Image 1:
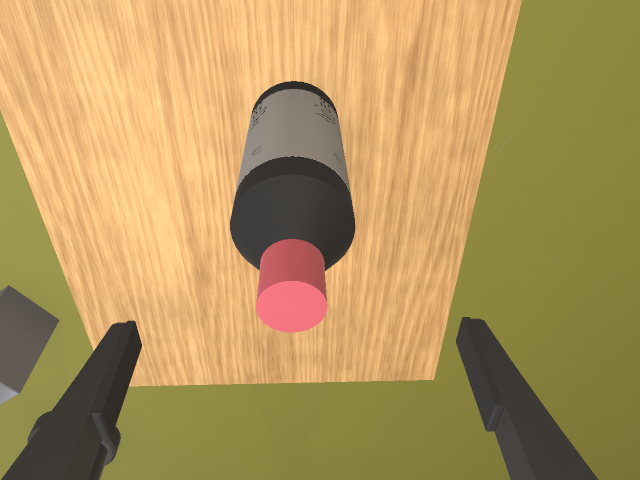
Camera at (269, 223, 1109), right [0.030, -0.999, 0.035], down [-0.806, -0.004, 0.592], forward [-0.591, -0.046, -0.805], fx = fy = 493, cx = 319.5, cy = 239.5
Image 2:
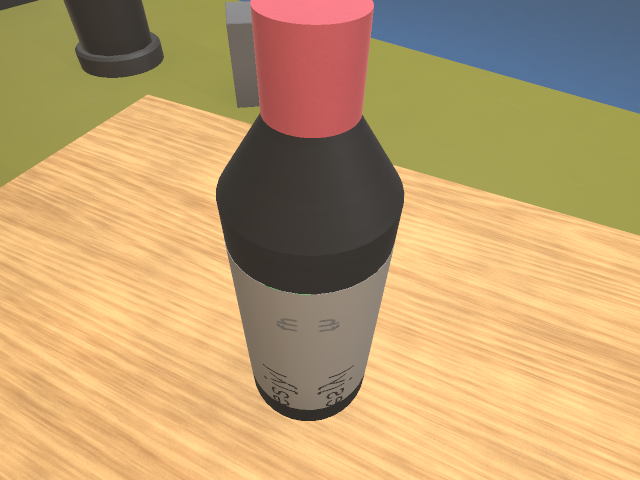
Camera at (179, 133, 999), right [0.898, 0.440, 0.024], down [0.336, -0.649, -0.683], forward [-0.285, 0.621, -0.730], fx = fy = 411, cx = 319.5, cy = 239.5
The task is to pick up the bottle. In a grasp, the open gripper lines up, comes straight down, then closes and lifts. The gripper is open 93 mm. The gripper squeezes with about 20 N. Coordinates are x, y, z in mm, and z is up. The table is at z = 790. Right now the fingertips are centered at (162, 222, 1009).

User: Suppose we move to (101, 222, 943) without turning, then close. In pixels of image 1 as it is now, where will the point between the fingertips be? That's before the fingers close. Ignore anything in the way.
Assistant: (298, 319)

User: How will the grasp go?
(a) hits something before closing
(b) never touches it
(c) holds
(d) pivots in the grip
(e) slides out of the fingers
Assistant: b
